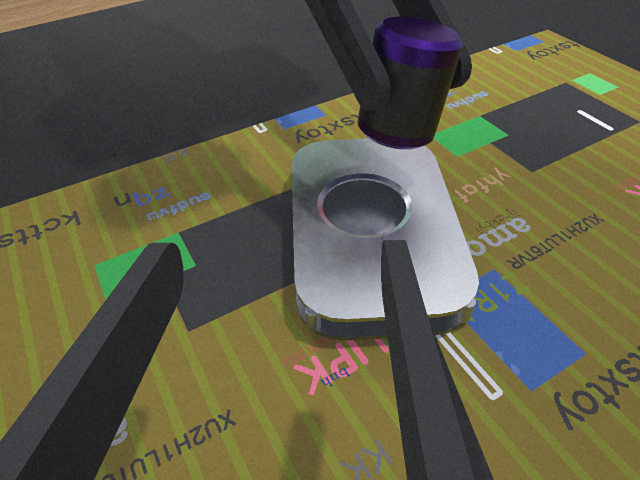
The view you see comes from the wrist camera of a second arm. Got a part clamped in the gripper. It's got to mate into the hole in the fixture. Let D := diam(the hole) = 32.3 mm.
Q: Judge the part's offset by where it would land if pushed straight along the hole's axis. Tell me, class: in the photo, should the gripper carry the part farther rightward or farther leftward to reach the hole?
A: It should carry it farther leftward.
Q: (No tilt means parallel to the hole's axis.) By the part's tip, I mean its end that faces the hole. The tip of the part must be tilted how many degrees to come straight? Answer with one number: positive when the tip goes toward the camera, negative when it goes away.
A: -8°
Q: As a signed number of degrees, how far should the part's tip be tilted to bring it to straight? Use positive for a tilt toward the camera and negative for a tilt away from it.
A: -8°
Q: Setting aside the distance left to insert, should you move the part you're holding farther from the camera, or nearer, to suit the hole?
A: Nearer
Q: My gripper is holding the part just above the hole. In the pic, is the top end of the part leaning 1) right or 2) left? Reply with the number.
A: 1
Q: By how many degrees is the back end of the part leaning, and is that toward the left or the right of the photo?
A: 7°, toward the right.
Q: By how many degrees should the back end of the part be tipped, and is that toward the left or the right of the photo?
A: 7°, toward the left.
